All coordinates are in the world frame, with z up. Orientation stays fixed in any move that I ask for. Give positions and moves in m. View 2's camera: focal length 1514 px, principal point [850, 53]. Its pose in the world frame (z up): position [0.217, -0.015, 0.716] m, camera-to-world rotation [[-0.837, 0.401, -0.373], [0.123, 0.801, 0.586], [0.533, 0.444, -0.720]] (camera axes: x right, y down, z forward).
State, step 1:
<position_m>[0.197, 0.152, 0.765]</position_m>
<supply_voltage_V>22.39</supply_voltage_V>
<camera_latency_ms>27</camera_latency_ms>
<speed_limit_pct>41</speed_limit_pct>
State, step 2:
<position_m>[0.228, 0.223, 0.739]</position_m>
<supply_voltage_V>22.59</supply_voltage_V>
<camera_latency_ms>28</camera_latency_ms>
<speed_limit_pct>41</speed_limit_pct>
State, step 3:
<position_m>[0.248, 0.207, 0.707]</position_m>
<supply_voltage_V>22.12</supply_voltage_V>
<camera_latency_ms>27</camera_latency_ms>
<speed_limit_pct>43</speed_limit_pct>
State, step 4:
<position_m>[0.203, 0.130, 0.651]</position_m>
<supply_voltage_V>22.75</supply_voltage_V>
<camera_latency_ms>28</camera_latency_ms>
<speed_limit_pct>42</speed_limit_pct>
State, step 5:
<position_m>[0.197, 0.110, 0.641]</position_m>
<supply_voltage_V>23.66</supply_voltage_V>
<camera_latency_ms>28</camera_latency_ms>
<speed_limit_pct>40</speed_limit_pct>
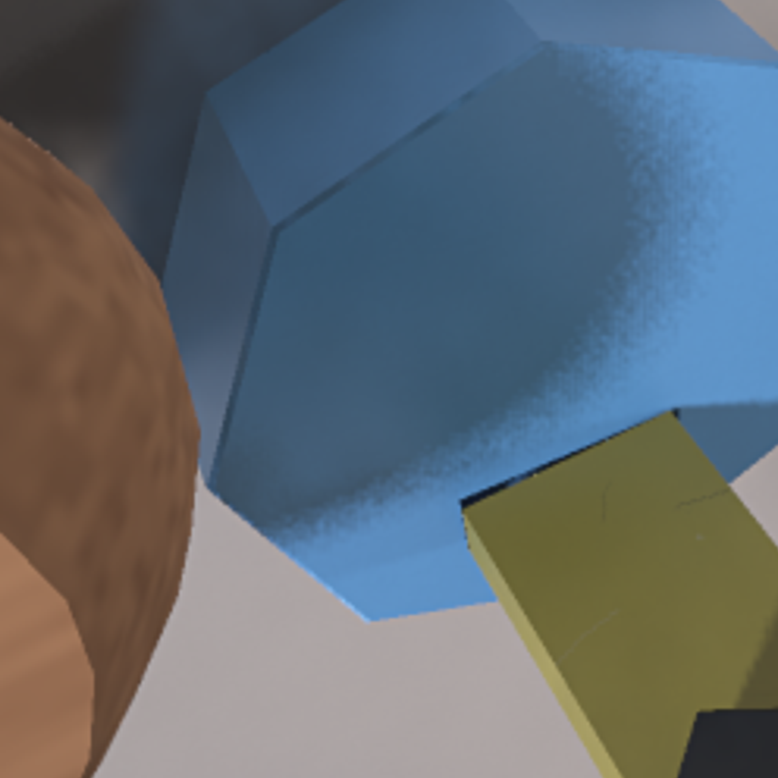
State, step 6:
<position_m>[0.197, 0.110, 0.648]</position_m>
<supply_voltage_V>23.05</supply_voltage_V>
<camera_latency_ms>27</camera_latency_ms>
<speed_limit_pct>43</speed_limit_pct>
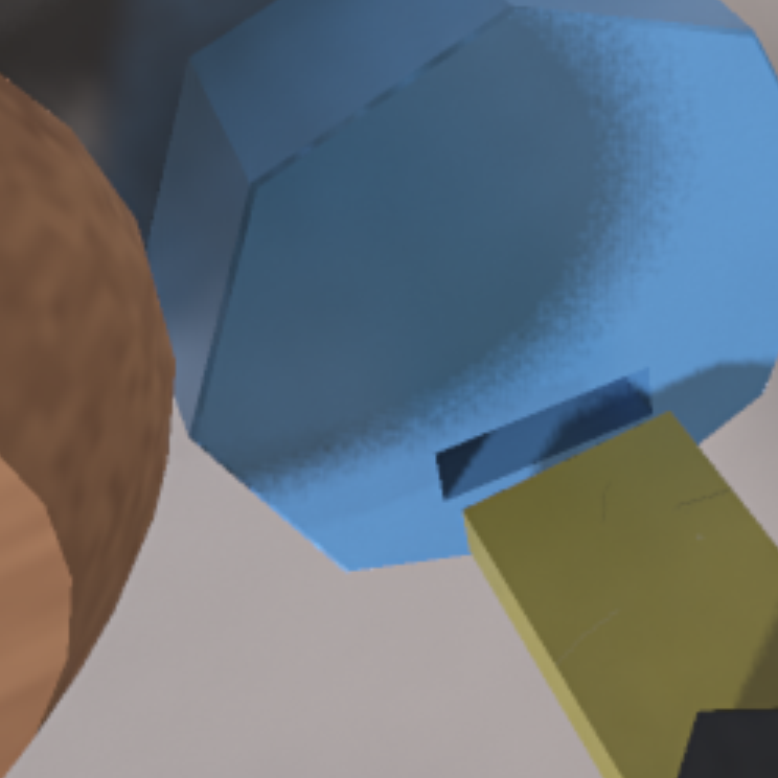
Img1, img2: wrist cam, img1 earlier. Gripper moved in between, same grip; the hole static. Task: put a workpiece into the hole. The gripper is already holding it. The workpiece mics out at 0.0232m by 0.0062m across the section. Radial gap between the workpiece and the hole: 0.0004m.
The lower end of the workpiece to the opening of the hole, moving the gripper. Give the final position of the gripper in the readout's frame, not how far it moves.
[0.196, 0.111, 0.640]

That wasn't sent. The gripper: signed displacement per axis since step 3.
[-0.051, -0.097, -0.059]

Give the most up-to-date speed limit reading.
43%
